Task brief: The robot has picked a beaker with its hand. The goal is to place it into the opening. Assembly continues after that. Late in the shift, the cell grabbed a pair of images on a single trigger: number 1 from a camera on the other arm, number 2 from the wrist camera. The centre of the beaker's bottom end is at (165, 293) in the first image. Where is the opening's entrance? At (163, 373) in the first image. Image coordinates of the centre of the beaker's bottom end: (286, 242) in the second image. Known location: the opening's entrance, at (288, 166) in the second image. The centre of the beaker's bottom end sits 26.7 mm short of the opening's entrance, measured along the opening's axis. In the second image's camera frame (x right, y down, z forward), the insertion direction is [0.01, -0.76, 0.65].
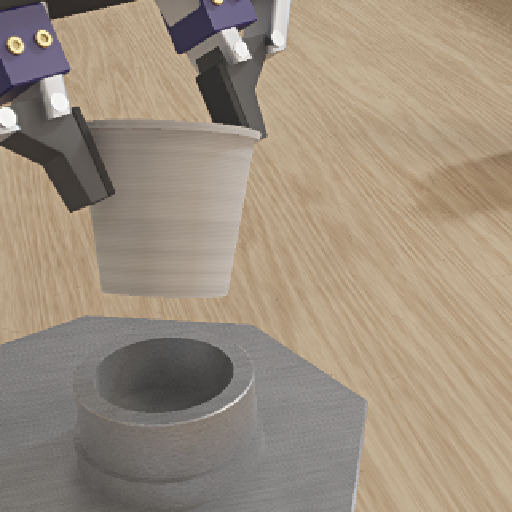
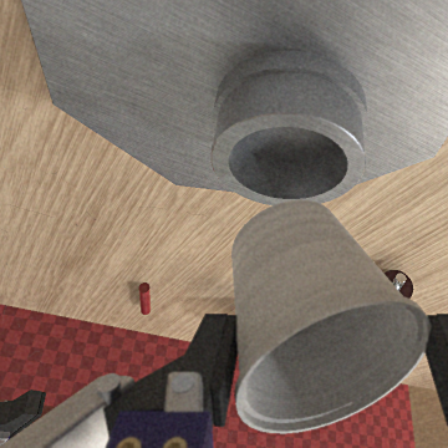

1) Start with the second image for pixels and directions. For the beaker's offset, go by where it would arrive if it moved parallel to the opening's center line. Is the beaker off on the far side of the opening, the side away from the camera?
Yes

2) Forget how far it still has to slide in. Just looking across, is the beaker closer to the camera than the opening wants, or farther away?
farther away

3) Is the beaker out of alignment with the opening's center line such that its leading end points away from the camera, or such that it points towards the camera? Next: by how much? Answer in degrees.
away, 16°
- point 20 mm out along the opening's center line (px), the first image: (157, 311)
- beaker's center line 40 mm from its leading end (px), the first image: (167, 141)
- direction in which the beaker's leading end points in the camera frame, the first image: [-0.03, 0.99, 0.16]
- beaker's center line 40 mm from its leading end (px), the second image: (334, 361)
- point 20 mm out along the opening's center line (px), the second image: (285, 218)
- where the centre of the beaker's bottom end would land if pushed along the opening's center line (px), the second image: (289, 172)
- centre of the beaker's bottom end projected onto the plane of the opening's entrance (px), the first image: (172, 376)

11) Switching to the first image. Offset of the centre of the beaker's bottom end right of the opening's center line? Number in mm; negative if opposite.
2
